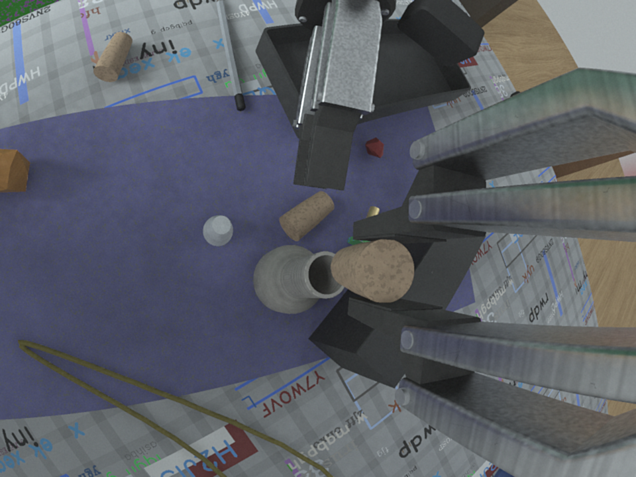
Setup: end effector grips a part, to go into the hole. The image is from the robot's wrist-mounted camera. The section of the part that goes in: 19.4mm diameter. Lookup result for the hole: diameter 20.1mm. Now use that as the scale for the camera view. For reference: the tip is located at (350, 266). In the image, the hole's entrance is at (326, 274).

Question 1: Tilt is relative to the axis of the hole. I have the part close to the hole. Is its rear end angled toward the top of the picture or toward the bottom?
Bottom

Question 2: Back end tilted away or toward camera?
toward

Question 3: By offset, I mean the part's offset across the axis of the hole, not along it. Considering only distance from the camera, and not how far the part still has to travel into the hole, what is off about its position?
It is too close to the camera

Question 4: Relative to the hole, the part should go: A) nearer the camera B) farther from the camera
B

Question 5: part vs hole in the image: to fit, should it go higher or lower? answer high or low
low

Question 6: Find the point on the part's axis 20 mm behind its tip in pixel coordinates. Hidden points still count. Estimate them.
(367, 269)

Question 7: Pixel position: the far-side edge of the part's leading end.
(368, 264)

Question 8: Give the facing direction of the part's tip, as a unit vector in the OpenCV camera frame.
[-0.23, 0.04, 0.97]

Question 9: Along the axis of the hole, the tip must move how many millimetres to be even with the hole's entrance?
31.4 mm

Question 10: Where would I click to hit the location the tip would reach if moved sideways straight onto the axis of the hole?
(357, 270)

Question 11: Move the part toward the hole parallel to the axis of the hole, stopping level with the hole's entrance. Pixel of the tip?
(320, 271)
